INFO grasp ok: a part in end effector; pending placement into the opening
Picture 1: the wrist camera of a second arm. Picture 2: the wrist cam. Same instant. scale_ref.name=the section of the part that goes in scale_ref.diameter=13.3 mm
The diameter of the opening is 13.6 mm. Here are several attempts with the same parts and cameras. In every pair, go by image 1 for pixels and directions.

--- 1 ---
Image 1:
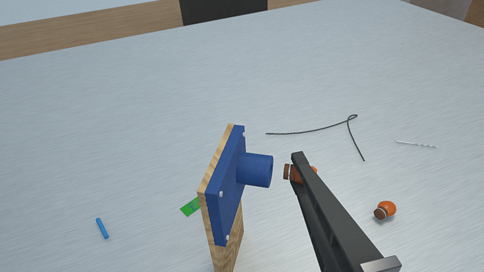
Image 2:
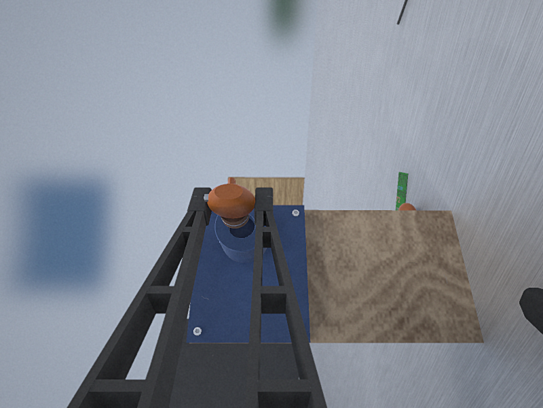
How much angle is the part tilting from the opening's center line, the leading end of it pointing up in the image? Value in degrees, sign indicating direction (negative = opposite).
-1.0

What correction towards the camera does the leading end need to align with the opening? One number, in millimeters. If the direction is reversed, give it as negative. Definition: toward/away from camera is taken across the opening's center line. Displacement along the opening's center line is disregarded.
-0.9
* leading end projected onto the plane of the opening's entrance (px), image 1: [270, 169]
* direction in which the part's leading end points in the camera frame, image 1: [-0.97, -0.10, 0.22]

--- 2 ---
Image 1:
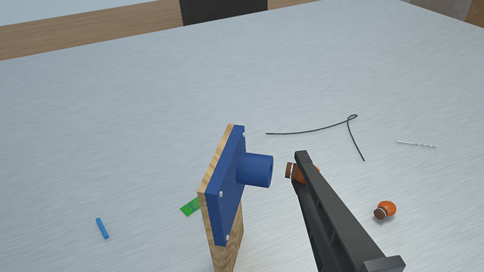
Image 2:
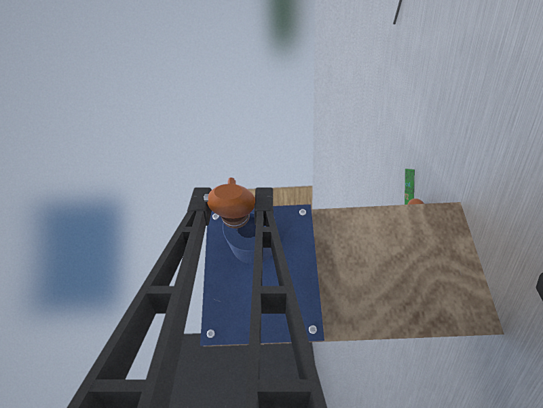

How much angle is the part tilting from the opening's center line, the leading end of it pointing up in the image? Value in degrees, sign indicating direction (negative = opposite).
2.3

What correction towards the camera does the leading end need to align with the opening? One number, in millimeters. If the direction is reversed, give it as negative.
-3.5
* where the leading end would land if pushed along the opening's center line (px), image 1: [270, 167]
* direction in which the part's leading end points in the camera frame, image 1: [-0.96, -0.15, 0.22]

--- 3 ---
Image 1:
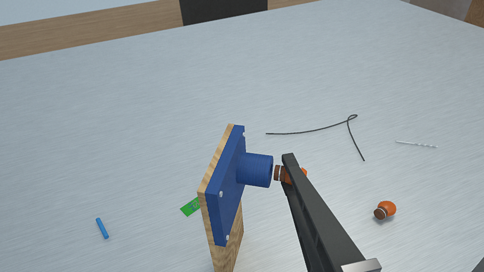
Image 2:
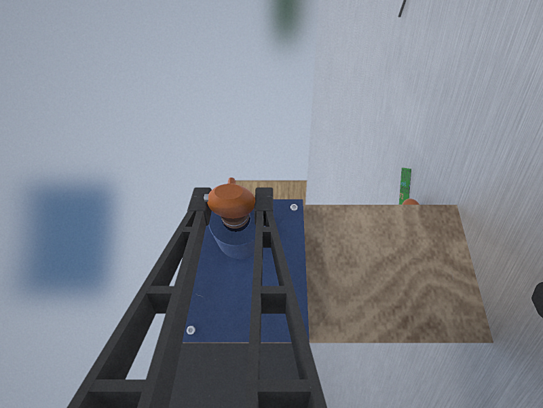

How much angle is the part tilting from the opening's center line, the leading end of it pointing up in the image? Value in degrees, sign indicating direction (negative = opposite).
0.0

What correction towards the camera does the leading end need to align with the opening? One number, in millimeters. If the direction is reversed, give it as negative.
0.0
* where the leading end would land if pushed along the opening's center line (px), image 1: [270, 171]
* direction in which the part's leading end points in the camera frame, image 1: [-0.97, -0.11, 0.22]

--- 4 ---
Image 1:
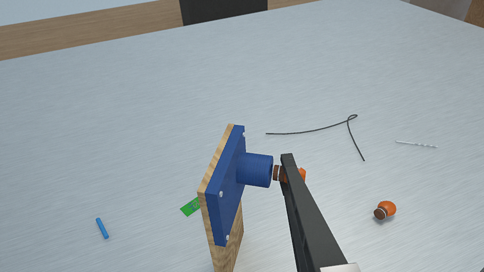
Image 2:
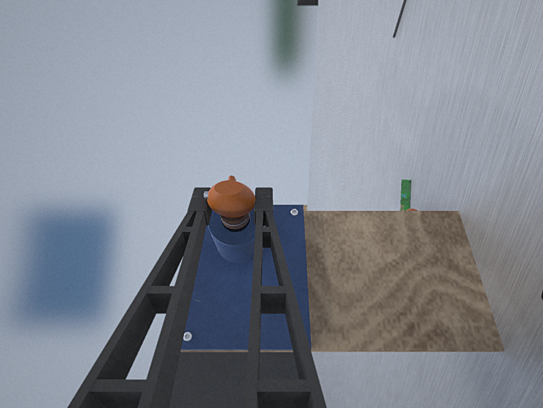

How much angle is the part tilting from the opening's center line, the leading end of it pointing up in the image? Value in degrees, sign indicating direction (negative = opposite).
0.0

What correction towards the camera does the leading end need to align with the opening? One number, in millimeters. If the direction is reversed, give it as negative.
-0.1
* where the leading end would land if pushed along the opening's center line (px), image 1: [270, 171]
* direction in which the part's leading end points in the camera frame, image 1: [-0.97, -0.11, 0.22]

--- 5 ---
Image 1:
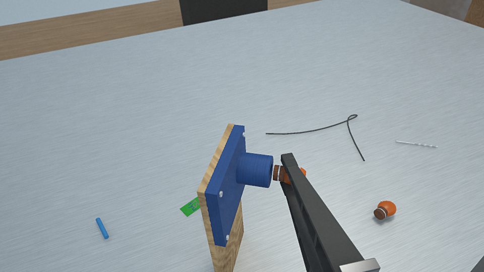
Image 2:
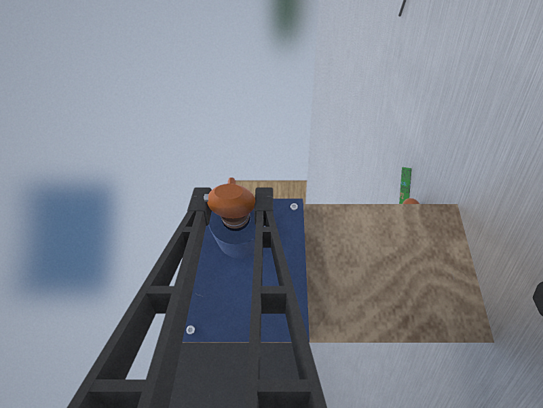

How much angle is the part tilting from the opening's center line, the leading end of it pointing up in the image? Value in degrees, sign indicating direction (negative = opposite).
-0.1

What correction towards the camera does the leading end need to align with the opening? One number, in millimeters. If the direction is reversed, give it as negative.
-0.1
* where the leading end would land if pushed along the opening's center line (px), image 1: [270, 172]
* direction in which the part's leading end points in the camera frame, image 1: [-0.97, -0.11, 0.22]
